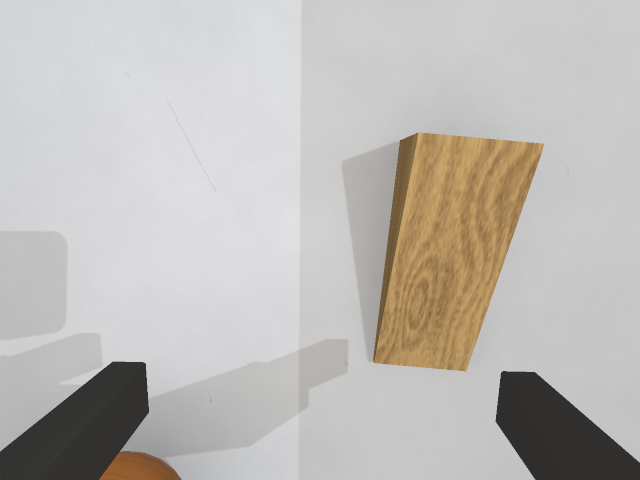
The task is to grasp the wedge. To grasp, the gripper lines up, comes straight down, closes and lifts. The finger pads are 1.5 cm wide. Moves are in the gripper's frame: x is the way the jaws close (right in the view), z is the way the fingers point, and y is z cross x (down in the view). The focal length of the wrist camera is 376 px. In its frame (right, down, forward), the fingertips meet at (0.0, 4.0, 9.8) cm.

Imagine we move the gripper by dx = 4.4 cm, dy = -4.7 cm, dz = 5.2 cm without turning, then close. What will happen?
It's held firmly, and lifts cleanly.
